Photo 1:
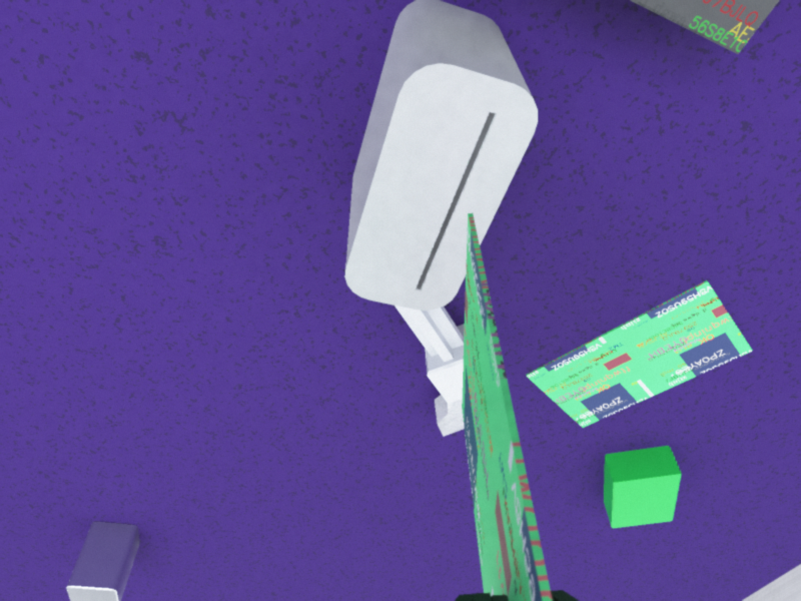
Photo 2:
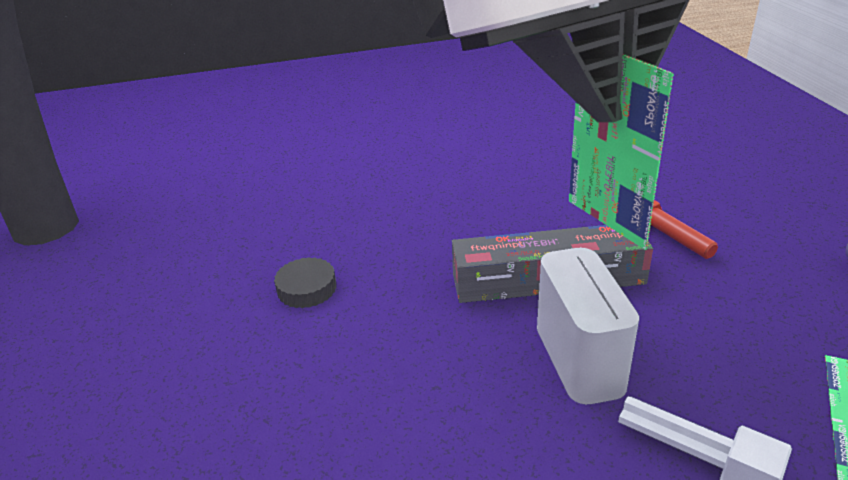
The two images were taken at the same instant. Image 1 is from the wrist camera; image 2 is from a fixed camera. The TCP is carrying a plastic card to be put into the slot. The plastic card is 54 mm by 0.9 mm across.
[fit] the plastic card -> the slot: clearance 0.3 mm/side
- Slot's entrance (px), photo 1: (451, 211)
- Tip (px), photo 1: (466, 324)
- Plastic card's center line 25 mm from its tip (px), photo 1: (481, 424)
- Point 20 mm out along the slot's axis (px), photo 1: (458, 259)
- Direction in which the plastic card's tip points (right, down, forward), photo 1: [-0.02, -0.66, 0.75]
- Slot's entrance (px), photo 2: (596, 285)
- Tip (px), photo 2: (605, 224)
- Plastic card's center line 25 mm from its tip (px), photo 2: (610, 180)
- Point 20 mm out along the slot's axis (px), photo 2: (600, 255)
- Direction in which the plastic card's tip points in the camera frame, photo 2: [0.07, 0.82, 0.57]
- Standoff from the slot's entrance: 40.2 mm
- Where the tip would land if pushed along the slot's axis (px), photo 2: (597, 286)
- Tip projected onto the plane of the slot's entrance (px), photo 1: (449, 216)
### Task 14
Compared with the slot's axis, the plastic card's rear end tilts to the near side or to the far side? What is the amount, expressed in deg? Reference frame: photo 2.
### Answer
0°
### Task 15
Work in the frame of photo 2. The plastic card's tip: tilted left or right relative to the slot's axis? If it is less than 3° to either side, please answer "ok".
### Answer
ok
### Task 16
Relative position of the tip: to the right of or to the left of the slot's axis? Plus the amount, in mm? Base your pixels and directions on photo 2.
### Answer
0.7 mm right
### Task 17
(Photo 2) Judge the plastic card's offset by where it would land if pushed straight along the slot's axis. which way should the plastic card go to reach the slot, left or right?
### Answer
left
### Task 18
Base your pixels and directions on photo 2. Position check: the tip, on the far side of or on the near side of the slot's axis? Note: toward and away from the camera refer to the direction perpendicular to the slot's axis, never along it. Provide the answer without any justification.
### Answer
Near side
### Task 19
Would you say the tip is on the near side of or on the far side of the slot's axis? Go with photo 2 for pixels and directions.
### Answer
Near side
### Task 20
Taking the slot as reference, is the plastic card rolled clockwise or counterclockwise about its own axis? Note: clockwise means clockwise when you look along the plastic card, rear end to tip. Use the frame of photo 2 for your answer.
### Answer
Counterclockwise
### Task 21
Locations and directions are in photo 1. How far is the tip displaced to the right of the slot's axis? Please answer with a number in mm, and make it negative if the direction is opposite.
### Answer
-0.5
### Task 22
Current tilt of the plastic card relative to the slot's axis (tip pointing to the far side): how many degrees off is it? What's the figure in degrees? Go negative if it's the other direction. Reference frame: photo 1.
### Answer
+1
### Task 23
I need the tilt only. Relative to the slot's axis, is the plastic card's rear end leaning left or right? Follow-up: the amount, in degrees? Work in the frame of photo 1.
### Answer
0°
